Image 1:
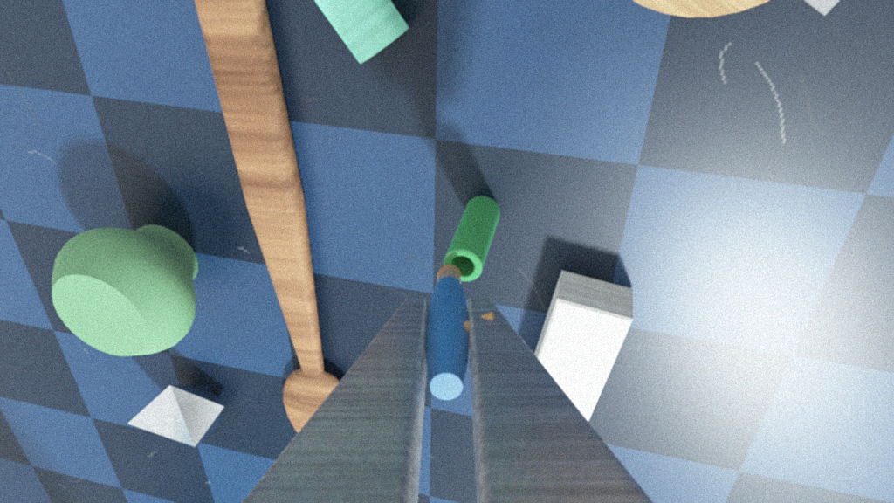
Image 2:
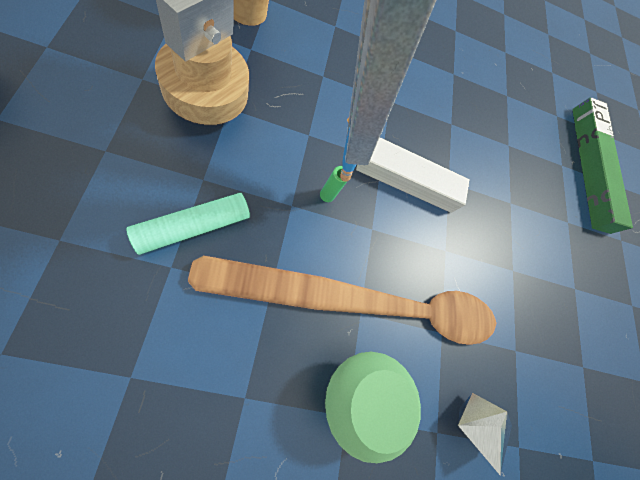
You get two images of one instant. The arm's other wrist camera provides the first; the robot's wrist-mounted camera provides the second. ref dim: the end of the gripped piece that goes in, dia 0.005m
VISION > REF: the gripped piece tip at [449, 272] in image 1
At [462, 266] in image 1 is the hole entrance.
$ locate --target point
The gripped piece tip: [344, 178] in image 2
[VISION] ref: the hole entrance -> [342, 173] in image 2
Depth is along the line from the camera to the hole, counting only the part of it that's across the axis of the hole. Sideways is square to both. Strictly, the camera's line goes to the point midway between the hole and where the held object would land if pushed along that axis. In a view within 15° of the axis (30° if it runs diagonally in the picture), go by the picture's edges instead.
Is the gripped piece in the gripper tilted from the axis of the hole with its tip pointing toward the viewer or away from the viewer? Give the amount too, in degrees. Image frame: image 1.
13° away
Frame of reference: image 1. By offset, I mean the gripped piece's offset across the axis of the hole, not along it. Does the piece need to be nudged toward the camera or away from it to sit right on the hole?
Toward it
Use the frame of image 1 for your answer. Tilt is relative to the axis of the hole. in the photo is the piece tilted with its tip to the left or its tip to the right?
left
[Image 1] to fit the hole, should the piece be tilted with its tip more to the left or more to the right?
right
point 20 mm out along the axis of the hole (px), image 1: [440, 325]
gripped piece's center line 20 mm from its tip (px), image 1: [448, 318]
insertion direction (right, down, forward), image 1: [0.23, -0.54, 0.81]
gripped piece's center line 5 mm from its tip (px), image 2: [347, 171]
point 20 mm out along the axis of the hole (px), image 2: [358, 149]
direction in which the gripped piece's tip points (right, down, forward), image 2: [-0.10, 0.52, 0.85]
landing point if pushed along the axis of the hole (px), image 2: [344, 179]
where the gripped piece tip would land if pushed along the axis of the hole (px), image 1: [449, 270]
